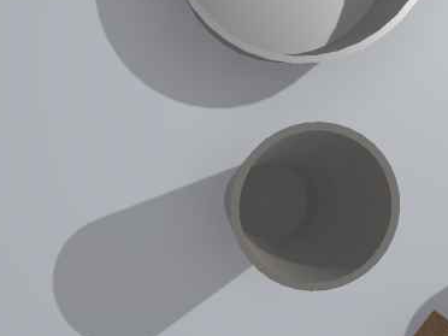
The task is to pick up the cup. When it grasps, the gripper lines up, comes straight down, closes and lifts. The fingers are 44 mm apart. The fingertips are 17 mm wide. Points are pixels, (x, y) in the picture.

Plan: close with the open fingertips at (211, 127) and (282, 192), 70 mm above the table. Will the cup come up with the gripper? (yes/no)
yes
